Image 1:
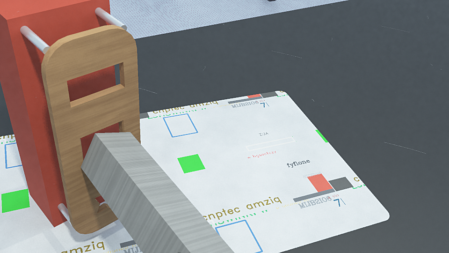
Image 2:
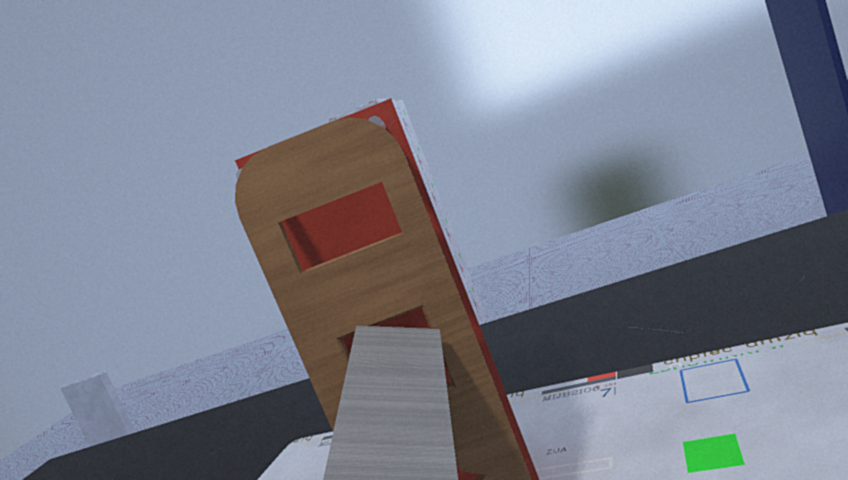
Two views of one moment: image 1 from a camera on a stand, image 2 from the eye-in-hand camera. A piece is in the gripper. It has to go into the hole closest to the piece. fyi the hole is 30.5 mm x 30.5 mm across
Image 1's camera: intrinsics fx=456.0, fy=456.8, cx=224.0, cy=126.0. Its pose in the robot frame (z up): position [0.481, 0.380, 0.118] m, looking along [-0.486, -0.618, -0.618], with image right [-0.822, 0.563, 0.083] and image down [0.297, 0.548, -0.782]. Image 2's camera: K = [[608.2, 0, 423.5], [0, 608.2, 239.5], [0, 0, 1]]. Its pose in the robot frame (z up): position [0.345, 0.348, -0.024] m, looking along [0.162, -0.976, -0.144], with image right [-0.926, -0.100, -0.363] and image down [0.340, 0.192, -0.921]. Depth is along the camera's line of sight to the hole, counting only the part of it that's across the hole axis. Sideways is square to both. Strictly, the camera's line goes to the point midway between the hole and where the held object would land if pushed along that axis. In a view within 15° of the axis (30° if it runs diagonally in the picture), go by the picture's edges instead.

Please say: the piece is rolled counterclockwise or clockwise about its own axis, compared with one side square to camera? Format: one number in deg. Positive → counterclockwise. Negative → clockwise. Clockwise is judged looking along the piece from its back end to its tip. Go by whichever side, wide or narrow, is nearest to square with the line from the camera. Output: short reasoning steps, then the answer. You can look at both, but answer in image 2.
Across its tip, its midline runs from (357, 363) to (435, 366)
Square to the camera, that would run from (357, 363) to (435, 366)
So it's rolled about 0°
Answer: 0
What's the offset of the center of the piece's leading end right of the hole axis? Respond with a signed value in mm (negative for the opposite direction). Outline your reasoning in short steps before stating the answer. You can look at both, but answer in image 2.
Tip at (396, 364), hole at (396, 363)
Gap along the axis ≈ 1.7 mm
Pushed straight in, it lands at (396, 363)
Its miss has a component of 0.2 px left
Scale that way ≈ 2.88 px/mm
Offset = 0.2 / 2.88 = 0.1 mm
Answer: -0.1
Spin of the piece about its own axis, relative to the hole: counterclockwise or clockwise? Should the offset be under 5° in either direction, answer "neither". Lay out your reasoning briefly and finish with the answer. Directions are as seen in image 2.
Across its tip, its midline runs from (357, 363) to (435, 366)
Matched to the hole, that would run from (360, 378) to (433, 351)
So it's rolled about 24° clockwise
Answer: clockwise
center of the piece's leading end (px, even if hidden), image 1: (105, 148)
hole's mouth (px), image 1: (104, 147)
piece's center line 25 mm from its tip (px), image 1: (124, 172)
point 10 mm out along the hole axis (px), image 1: (112, 155)
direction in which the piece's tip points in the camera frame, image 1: [-0.63, -0.59, 0.51]
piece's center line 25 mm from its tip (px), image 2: (394, 401)
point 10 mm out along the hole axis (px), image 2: (396, 373)
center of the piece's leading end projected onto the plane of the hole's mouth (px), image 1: (104, 147)
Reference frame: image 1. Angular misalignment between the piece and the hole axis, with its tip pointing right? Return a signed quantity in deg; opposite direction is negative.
5
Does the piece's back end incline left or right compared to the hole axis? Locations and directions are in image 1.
left
